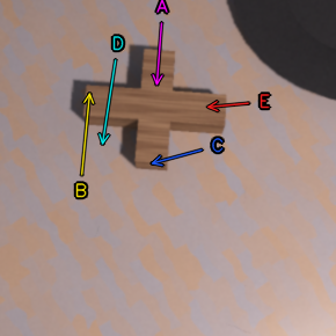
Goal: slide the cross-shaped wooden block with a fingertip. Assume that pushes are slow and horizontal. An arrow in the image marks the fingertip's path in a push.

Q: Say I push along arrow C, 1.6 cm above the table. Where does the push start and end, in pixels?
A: From (201, 149) to (152, 163)

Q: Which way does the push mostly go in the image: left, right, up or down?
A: left

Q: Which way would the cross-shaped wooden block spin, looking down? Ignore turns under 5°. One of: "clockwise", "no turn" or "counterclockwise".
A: clockwise
